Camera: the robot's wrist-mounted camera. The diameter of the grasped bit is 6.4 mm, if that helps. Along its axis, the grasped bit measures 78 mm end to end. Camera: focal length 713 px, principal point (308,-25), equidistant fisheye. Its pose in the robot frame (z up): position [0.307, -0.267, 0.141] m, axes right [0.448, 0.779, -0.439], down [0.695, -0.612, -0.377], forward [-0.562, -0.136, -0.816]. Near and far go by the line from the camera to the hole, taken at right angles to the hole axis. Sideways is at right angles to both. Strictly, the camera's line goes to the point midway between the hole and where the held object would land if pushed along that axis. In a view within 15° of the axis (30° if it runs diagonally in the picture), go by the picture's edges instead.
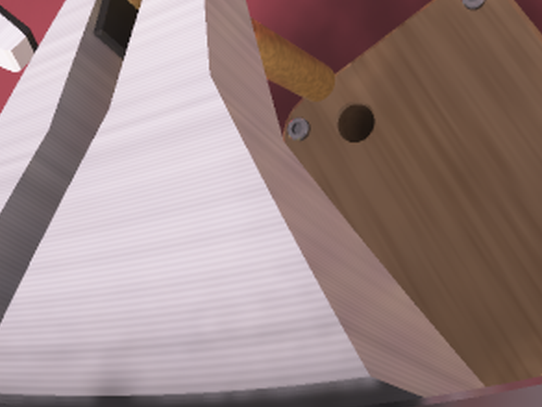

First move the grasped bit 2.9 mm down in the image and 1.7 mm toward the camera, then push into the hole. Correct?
No. Swing the grasped bit's back end 2° toward the camera, pivoting on its leading end. Then make that move, and push it straight in.

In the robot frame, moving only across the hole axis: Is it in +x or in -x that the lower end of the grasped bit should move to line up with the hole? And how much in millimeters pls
+x, 2.8 mm

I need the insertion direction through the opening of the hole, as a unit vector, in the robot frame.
[0.00, 0.00, -1.00]

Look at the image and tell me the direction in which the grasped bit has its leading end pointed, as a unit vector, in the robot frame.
[0.04, 0.02, -1.00]

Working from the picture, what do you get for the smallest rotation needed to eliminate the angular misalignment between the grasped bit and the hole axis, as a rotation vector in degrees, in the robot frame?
[-1, 2, 0]

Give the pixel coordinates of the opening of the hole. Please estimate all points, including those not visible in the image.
(354,122)

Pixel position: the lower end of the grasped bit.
(319,83)

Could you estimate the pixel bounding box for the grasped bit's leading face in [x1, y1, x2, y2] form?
[305, 68, 333, 98]

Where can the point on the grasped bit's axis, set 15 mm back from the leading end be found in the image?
(271,56)

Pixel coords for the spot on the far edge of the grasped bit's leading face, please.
(307,77)

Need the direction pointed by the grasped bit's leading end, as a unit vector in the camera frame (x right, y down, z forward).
[0.47, 0.39, 0.79]

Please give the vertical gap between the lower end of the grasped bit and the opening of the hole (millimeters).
15.3 mm

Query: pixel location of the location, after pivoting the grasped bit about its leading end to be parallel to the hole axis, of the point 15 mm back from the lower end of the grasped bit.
(275,57)

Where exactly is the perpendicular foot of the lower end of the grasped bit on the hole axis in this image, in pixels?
(318,103)

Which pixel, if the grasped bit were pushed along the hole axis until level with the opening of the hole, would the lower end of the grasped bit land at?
(355,104)

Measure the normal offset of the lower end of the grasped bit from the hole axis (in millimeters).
3.4 mm

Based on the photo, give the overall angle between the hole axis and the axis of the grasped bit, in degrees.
2°
